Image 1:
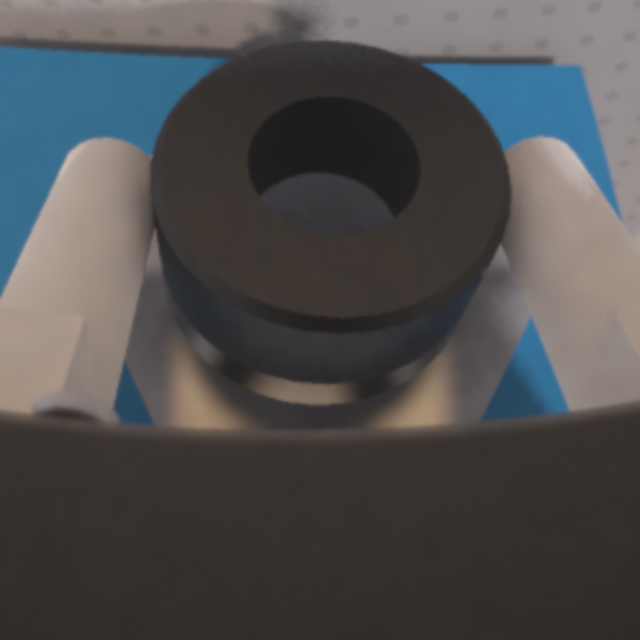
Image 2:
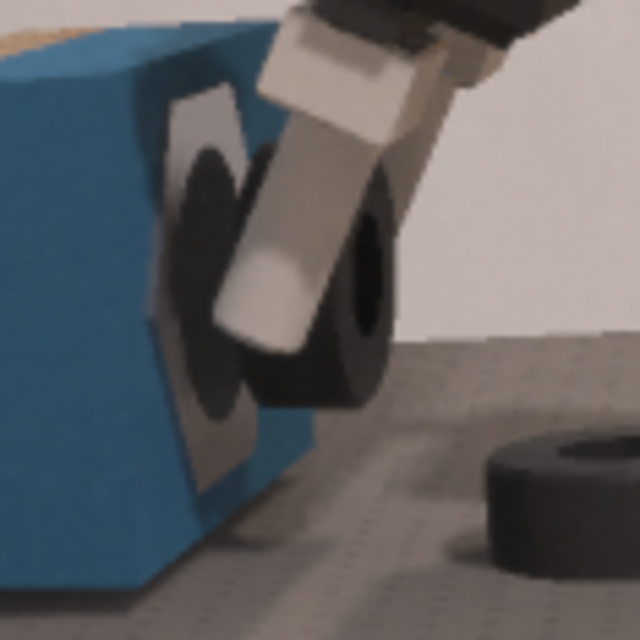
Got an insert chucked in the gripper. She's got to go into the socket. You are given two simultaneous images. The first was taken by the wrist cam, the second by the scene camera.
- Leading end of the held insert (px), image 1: (322, 234)
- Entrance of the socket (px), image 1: (318, 256)
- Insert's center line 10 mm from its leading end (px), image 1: (330, 189)
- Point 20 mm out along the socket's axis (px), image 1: (329, 176)
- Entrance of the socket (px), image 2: (214, 283)
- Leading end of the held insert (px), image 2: (268, 274)
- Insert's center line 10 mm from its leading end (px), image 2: (333, 275)
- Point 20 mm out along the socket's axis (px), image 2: (343, 279)
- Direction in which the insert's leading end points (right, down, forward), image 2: [-0.96, 0.00, 0.26]
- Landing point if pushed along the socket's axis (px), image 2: (214, 275)
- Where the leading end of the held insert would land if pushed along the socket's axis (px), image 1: (318, 264)

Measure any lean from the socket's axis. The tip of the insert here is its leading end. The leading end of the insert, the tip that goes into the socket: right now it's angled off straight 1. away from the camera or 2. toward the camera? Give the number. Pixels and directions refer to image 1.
2

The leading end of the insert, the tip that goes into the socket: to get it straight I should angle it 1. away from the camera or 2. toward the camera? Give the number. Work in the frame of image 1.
1

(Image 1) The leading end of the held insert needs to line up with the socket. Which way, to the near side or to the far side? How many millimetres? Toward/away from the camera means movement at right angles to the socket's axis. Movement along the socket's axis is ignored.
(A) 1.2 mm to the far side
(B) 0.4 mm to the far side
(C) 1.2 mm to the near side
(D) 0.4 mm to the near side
A

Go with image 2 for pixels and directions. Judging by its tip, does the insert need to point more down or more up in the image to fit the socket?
down

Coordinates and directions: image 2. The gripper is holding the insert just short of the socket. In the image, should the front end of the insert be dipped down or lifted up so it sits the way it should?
down
